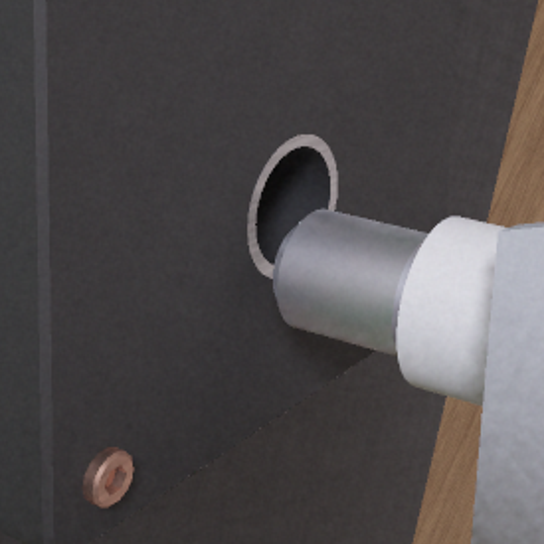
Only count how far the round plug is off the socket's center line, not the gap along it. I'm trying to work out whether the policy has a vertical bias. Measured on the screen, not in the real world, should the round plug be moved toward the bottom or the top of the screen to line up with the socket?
Top

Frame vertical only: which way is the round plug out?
Toward the bottom

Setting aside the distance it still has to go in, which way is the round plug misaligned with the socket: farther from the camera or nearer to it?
Nearer

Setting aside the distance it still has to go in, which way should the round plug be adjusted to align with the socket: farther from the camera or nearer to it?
Farther

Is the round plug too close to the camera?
Yes.

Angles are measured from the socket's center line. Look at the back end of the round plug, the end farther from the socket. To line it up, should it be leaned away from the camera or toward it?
Toward it

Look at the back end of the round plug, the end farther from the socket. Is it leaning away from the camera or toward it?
Away

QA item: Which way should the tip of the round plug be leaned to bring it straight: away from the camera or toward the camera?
The tip should be leaned 3° away from the camera.
